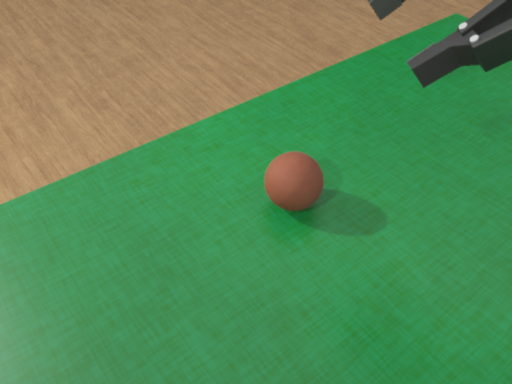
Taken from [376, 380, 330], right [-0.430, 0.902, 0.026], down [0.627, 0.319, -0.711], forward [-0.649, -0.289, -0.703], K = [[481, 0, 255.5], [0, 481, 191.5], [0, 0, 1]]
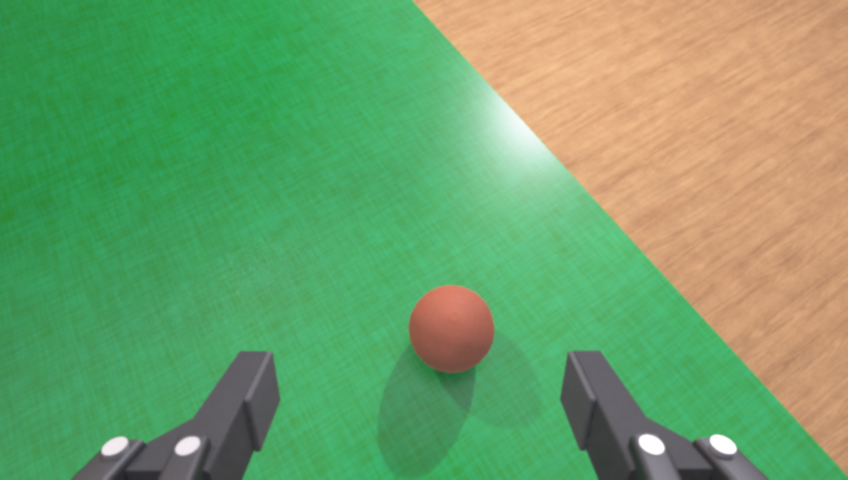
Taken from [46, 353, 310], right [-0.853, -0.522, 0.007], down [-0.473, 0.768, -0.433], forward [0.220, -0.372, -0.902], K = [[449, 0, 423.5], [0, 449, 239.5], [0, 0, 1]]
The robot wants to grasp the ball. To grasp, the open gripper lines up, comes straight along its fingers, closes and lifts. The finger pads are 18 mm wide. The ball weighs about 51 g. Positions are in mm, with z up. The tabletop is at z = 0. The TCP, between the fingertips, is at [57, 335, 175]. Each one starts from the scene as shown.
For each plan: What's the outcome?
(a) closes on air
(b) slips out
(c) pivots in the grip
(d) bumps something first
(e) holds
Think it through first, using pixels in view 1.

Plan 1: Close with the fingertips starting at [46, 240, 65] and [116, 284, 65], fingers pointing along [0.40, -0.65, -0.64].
Open fingertips: [266, 122] and [278, 185]
Their height above the table: 65 mm
Way in: clear.
Between the pads: nothing. They close 8 mm to the side of it.
Answer: a

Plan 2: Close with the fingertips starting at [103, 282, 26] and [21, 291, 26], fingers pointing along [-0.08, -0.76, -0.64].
Open fingertips: [280, 207] and [322, 155]
Their height above the table: 26 mm
Way in: clear.
The fingers overlap it by 24 mm from their tips.
Width at the pads: 53 mm
Once gripped, the pads press on it about 10° from head-on.
Weight: about 51 g
Center of mass: [293, 181]
The pads can hold that.
Answer: e

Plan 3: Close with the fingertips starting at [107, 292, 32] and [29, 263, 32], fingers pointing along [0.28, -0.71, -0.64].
Open fingertips: [290, 209] and [292, 147]
Their height above the table: 32 mm
Way in: clear.
The fingers overlap it by 26 mm from their tips.
Width at the pads: 53 mm
Once gripped, the pads press on it head-on.
Weight: about 51 g
Center of mass: [293, 181]
The pads can hold that.
Answer: e

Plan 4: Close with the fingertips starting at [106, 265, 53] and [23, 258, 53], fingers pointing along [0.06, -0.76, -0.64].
Open fingertips: [261, 180] and [291, 125]
Their height above the table: 53 mm
Way in: clear.
The fingers overlap it by 12 mm from their tips.
They meet a corner or a slope.
That's too steep for friction to hold.
Answer: b

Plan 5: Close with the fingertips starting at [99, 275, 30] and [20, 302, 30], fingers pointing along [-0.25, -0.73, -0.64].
Open fingertips: [275, 197] and [333, 155]
Their height above the table: 30 mm
Way in: clear.
The fingers overlap it by 22 mm from their tips.
Width at the pads: 51 mm
Once gripped, the pads press on it about 15° from head-on.
Weight: about 51 g
Center of mass: [293, 181]
The pads can hold that.
Answer: e
